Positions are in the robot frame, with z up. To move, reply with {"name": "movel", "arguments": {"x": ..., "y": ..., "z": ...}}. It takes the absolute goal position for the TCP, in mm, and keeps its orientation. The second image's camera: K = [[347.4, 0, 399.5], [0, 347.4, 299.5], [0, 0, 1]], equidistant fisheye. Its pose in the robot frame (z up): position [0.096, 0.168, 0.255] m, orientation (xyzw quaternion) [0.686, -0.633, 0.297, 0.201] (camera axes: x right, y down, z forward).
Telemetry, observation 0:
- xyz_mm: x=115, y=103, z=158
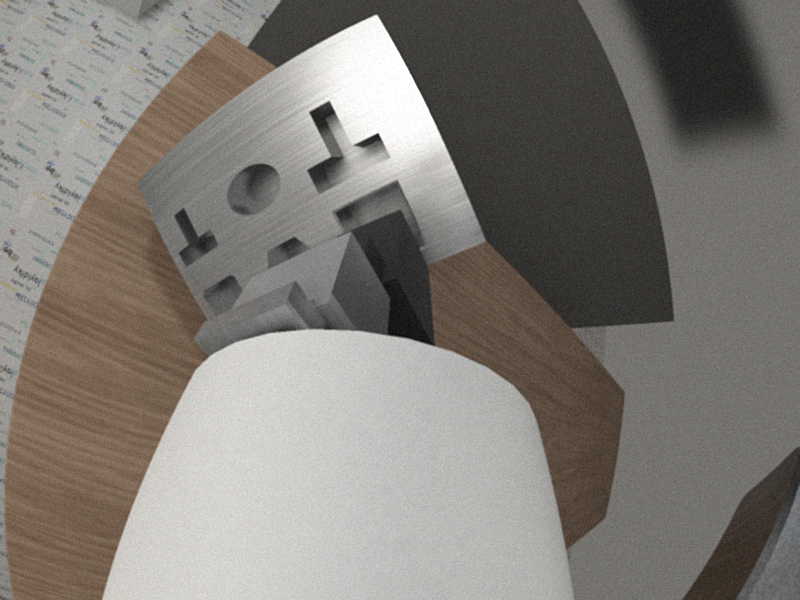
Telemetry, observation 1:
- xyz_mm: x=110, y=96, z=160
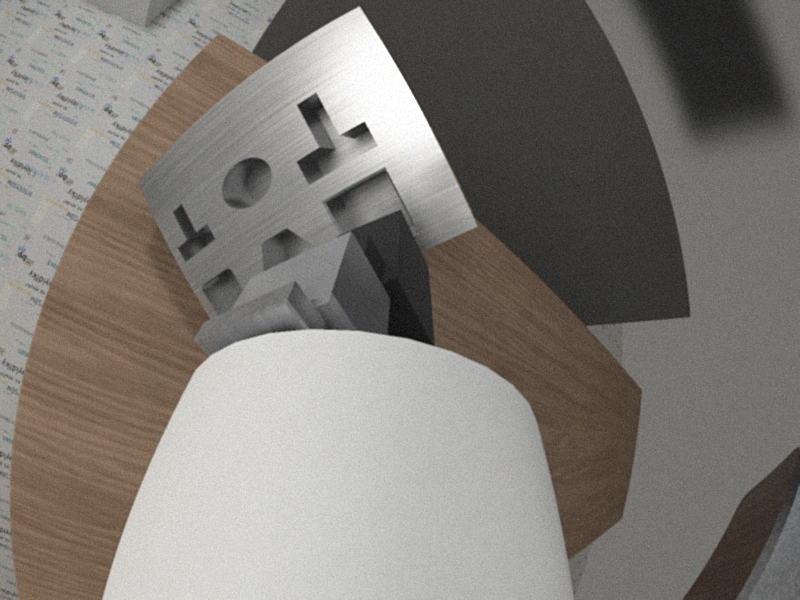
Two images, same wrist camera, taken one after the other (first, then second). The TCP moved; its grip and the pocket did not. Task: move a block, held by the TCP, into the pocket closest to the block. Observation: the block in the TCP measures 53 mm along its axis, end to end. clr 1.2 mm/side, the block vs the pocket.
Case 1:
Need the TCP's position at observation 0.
x=115, y=103, z=158
